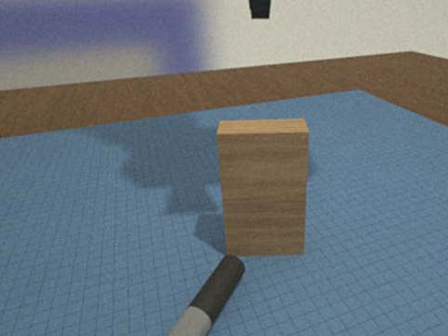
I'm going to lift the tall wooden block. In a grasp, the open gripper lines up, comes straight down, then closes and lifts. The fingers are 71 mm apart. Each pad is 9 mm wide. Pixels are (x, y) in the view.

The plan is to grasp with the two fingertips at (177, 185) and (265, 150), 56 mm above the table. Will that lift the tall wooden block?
No
